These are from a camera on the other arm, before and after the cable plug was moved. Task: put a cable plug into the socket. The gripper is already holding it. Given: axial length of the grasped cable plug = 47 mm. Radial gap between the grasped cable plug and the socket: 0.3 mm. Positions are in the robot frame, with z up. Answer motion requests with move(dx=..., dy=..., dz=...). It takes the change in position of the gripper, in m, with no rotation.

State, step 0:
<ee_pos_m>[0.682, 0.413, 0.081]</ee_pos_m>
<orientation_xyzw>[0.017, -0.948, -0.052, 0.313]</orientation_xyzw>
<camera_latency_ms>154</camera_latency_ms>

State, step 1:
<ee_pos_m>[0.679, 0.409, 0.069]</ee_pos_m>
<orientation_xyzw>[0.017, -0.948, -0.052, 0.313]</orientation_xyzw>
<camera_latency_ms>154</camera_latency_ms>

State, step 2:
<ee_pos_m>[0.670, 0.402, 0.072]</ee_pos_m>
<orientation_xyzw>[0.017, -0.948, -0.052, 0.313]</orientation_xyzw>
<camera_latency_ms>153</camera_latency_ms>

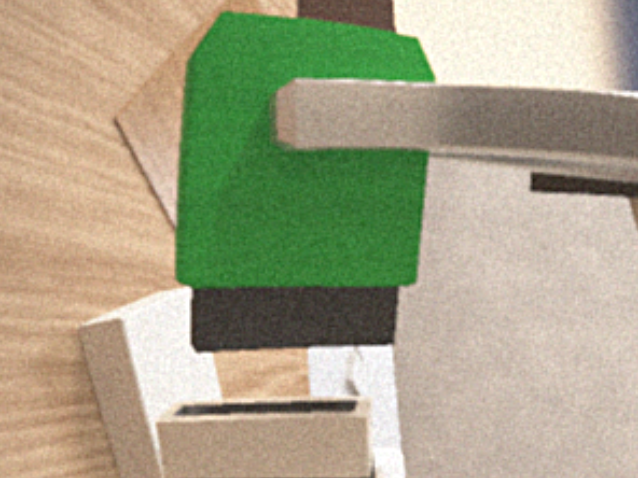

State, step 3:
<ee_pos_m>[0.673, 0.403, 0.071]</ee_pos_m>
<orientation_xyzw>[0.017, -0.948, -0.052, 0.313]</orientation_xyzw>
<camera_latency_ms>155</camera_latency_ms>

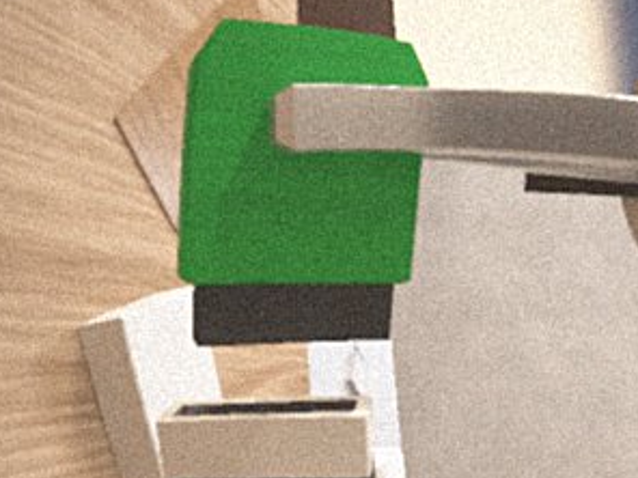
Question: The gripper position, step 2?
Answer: [0.670, 0.402, 0.072]
